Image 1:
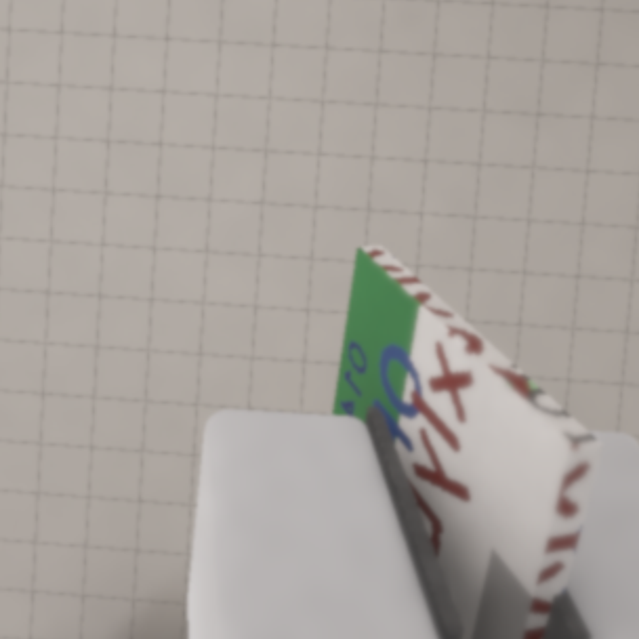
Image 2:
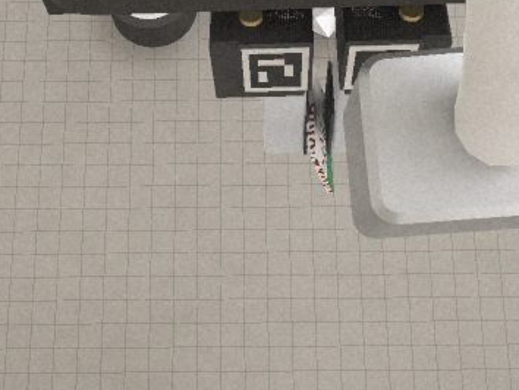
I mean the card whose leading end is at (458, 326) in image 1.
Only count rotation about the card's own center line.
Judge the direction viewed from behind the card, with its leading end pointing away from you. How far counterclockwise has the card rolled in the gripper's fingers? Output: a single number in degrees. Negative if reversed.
-16
